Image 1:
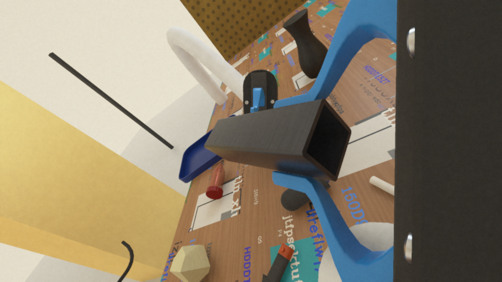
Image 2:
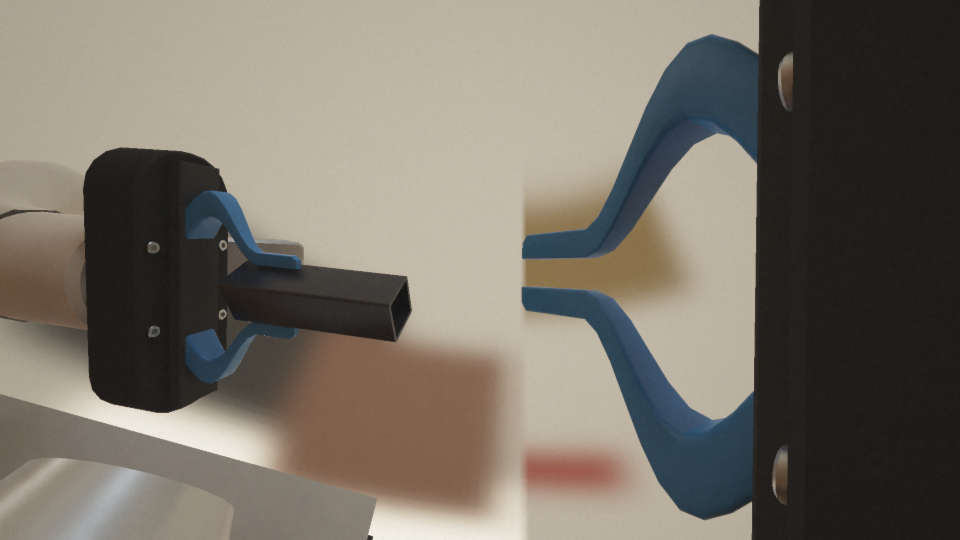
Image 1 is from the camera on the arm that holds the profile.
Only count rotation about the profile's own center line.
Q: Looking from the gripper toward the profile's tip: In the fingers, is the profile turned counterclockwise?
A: No
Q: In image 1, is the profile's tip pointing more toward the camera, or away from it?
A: Away
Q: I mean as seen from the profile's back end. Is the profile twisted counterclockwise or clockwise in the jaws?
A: Clockwise
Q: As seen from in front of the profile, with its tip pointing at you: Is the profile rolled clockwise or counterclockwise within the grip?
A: Counterclockwise
